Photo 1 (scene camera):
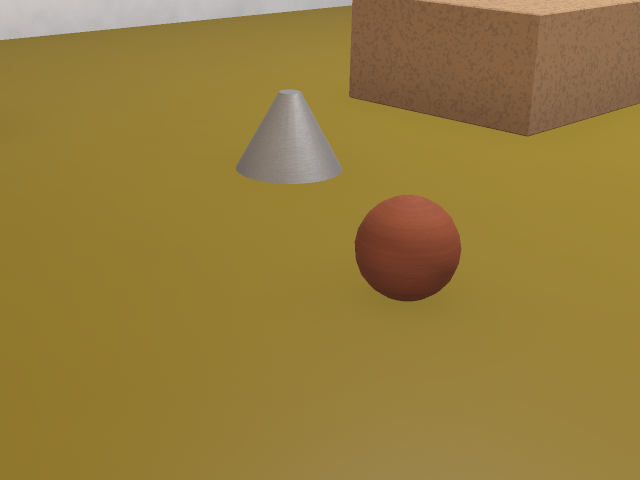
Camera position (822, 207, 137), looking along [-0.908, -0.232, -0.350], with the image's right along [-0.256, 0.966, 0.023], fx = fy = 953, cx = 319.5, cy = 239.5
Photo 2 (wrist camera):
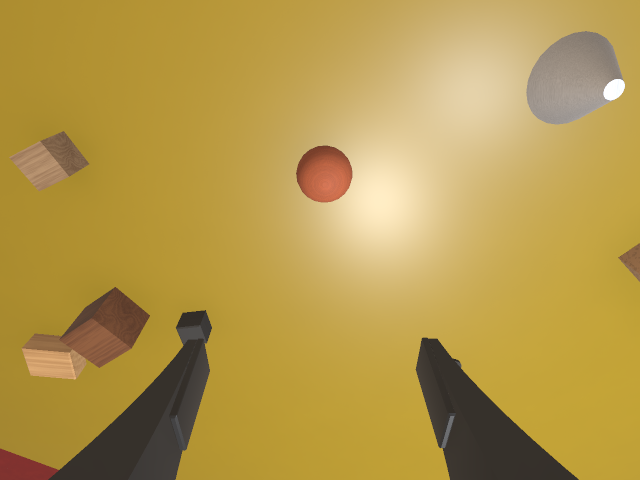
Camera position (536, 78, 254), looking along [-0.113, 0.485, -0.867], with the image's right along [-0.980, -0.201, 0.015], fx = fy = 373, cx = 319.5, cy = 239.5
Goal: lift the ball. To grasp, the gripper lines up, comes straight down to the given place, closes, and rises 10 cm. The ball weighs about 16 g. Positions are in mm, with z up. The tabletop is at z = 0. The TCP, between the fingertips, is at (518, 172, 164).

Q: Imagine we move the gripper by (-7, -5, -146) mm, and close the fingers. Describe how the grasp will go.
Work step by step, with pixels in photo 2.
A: Open fingertips: (272, 184) and (378, 184)
Their height above the table: 17 mm
Way in: clear.
The fingers overlap it by 19 mm from their tips.
Width at the pads: 36 mm
Once gripped, the pads press on it head-on.
Weight: about 16 g
Center of mass: (324, 174), 7 mm horizontally from the middle of where it's gripped
The pads can hold that.
Answer: It's held firmly, and lifts cleanly.

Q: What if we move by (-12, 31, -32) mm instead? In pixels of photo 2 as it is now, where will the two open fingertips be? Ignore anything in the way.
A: (248, 350) and (404, 350)

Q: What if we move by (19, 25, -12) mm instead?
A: (161, 369) and (343, 368)

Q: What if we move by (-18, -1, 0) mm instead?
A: (261, 359) and (469, 358)

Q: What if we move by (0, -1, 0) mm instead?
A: (207, 352) and (419, 351)

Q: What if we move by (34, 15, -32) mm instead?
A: (141, 309) and (311, 308)

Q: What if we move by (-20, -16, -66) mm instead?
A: (285, 230) and (435, 231)

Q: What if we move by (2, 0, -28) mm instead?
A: (219, 300) and (396, 299)

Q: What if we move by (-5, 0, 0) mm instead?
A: (223, 356) and (433, 355)
